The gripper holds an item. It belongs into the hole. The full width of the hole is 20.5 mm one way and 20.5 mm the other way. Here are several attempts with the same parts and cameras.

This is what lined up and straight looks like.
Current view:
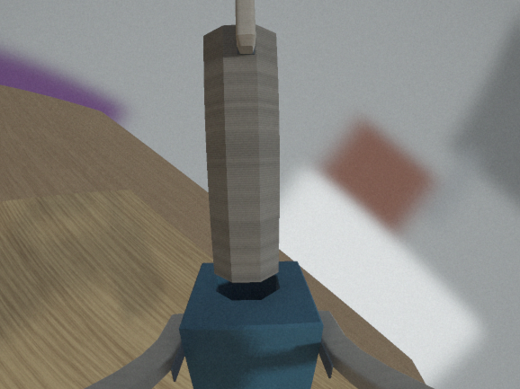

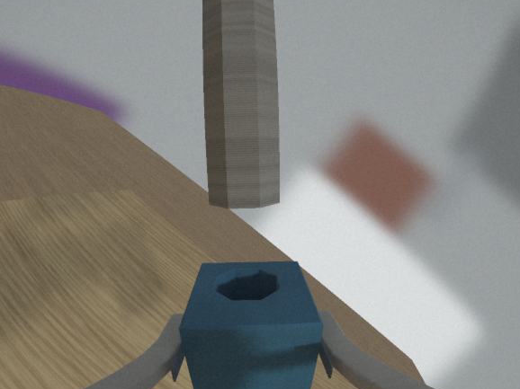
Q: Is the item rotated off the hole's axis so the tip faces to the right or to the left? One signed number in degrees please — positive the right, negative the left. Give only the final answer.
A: +0.2

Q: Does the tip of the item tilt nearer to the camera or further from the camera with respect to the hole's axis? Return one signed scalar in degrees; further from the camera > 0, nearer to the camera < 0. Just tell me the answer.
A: +0.2

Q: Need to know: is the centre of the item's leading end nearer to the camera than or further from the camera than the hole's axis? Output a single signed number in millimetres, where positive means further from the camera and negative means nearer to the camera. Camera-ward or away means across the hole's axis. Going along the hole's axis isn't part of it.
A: 0.0

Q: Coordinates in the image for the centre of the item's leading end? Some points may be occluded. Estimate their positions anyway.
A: (244, 200)

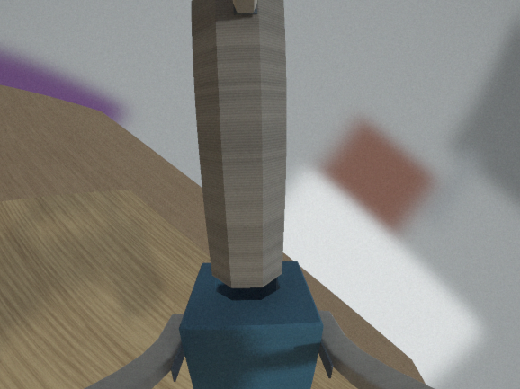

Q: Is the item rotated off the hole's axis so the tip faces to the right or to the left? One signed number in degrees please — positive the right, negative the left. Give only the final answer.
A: +0.4

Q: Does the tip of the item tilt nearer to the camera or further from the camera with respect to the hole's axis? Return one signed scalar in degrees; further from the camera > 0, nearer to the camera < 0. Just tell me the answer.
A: +9.0

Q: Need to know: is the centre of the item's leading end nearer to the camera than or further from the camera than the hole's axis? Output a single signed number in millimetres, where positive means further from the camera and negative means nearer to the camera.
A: -6.2

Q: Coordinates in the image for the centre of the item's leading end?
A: (246, 266)

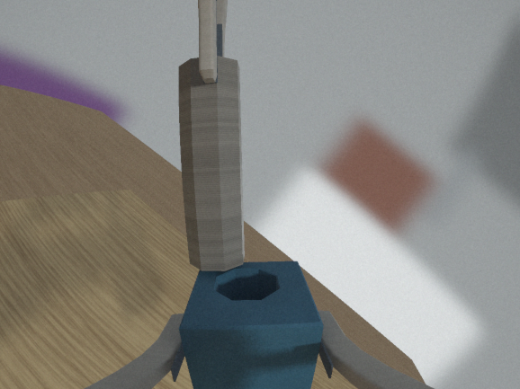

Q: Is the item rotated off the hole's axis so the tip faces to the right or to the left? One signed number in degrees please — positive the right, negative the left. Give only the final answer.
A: -0.2

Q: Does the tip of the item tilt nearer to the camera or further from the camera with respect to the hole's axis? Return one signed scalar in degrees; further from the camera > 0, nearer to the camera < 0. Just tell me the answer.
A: -1.5

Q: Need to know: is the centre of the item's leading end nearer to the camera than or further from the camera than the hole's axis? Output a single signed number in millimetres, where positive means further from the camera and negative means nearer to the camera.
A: +14.5

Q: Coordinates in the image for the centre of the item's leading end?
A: (217, 259)

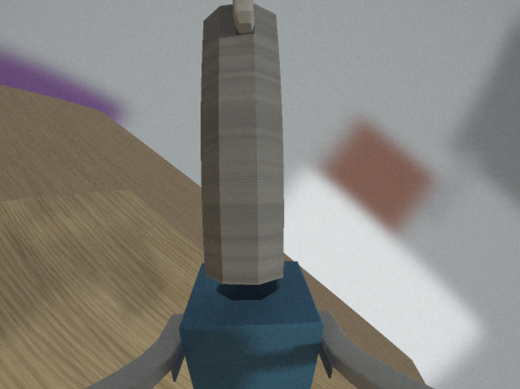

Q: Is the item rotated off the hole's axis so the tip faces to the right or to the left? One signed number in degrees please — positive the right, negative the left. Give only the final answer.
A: -0.6

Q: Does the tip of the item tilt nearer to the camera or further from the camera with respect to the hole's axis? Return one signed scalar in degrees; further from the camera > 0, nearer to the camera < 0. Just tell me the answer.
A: -10.2

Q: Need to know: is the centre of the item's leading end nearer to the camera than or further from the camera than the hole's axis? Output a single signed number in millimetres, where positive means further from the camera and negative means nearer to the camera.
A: -13.8

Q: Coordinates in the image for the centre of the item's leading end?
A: (245, 271)

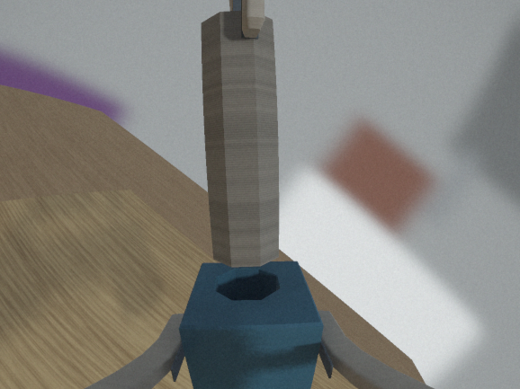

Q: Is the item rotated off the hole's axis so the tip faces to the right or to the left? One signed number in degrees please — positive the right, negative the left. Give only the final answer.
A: +0.6

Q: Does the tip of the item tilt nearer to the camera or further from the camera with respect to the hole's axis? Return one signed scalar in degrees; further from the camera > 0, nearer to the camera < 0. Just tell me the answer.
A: -0.1

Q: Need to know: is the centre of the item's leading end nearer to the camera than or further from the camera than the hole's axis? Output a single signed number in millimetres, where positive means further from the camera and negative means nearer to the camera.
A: +0.3

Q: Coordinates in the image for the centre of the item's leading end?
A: (246, 253)

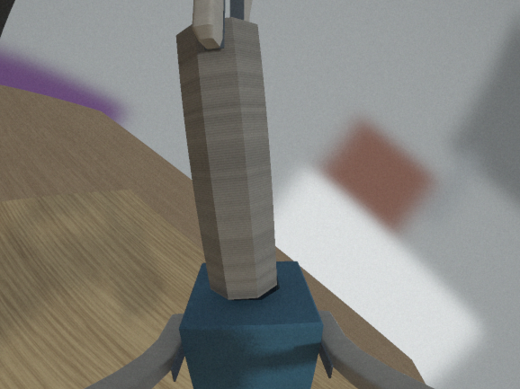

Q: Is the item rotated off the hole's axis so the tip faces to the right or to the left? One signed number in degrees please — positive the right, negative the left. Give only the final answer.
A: +3.8

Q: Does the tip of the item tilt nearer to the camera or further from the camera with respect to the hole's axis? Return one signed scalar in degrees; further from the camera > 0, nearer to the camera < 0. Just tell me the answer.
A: +3.3

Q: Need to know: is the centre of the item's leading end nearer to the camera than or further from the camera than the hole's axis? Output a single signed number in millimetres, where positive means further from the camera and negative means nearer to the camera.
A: -4.8

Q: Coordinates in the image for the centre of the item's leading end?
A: (243, 279)

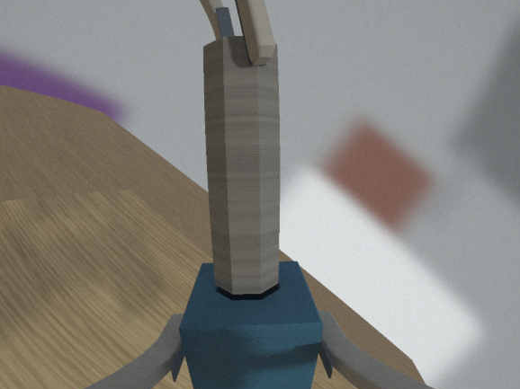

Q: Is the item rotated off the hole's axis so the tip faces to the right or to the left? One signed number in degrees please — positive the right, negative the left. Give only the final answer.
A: 0.0

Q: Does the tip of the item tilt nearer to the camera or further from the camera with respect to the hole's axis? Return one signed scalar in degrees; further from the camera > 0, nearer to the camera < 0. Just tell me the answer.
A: +0.2

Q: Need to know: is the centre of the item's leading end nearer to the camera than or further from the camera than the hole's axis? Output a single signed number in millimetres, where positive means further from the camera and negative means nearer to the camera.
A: -0.3

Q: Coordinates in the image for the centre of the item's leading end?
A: (246, 277)
